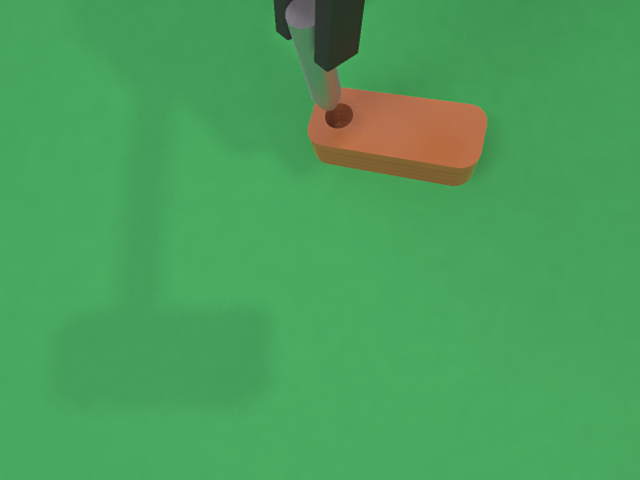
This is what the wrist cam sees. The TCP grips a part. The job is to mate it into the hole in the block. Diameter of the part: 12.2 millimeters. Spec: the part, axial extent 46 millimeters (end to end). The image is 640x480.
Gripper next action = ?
Shift the part 2.8 mm right and 1.1 mm away from the camera. Then slide it straight in.
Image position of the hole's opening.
(338, 115)
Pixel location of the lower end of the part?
(328, 103)
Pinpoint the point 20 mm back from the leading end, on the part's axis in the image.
(320, 70)
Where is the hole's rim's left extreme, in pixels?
(325, 119)
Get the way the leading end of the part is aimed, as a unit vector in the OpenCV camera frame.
[0.17, 0.26, 0.95]
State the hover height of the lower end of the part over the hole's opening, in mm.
12.4 mm
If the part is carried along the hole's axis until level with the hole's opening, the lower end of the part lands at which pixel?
(333, 119)
